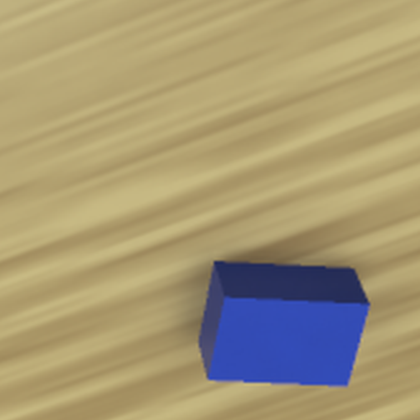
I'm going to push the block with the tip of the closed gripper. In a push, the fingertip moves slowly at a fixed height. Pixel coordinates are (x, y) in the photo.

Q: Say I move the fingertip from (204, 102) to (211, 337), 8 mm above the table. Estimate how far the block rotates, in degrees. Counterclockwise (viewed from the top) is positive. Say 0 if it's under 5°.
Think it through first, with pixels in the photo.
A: In the photo, it goes mostly down.
The center of mass is at (281, 324). Projected to the push's height, it's at (283, 329).
The push's line passes left of the center of mass.
Pushing down, left of the center of mass, turns it counterclockwise.
Answer: 53
